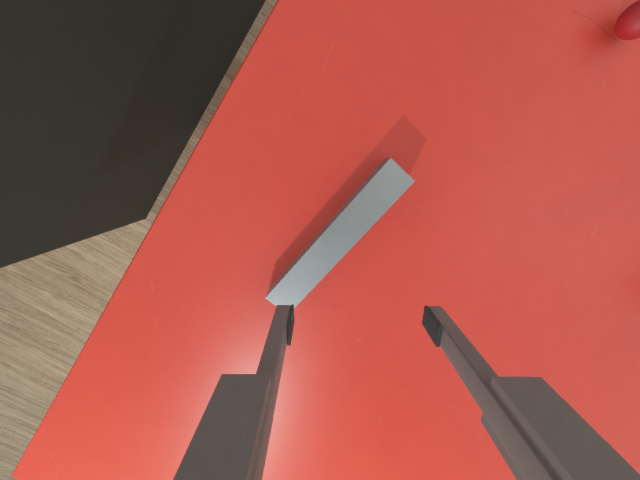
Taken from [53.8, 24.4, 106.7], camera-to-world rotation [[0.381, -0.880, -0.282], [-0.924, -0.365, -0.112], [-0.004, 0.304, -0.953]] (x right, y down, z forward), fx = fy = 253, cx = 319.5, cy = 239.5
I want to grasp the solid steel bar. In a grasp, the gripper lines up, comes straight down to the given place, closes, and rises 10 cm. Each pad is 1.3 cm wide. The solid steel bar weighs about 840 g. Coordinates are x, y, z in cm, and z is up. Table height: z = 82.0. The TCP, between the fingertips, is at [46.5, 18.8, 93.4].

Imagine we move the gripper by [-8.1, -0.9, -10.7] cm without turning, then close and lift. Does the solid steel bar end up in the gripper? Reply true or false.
false
